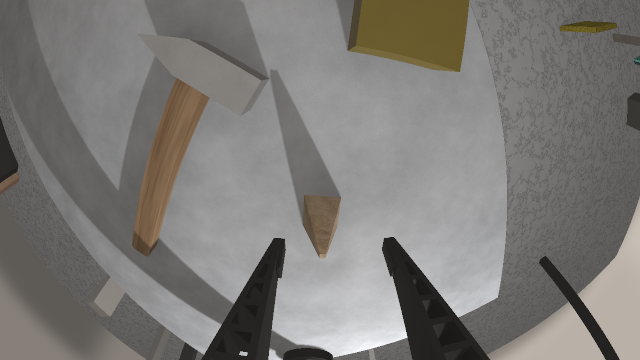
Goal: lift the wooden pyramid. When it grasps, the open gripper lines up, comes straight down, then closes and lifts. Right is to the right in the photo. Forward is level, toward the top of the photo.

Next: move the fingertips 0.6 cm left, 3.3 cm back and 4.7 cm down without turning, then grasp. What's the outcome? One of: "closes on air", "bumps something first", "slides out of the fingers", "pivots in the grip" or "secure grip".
secure grip
